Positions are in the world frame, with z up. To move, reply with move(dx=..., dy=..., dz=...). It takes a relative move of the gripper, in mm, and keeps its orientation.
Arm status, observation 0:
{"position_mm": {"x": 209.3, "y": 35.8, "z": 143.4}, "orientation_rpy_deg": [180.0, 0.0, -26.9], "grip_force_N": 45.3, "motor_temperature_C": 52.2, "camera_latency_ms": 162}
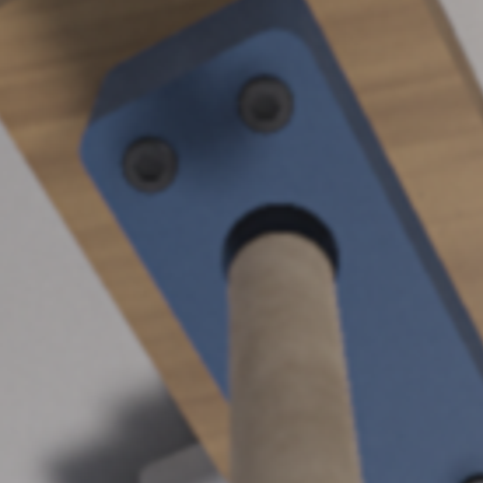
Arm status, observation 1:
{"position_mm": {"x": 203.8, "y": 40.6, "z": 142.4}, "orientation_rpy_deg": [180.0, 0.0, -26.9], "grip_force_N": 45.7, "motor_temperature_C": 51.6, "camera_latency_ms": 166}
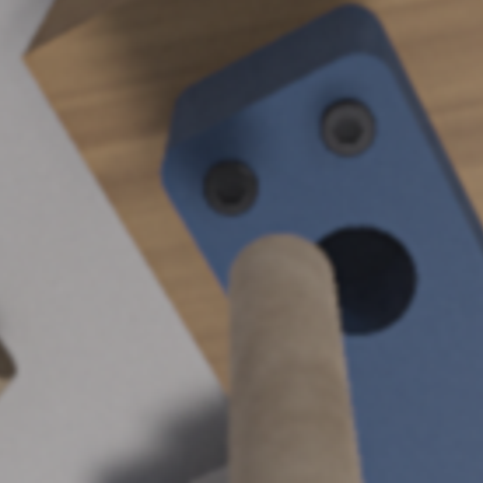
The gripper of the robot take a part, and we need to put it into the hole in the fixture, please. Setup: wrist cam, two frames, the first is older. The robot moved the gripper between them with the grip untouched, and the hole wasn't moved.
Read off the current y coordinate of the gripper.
40.6 mm

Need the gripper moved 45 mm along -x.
move(dx=-45.0, dy=0.0, dz=0.0)
